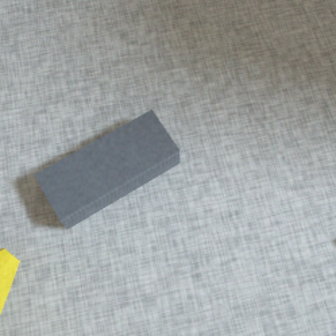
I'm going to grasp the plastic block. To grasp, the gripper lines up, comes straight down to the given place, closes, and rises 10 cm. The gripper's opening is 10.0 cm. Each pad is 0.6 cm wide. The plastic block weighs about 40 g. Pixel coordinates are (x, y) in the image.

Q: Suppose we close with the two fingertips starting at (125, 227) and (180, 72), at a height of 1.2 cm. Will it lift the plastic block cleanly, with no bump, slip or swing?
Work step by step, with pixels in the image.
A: Way in: clear.
The fingers overlap it by 0.8 cm from their tips.
They meet a corner or a slope.
That's too steep for friction to hold.
Answer: No
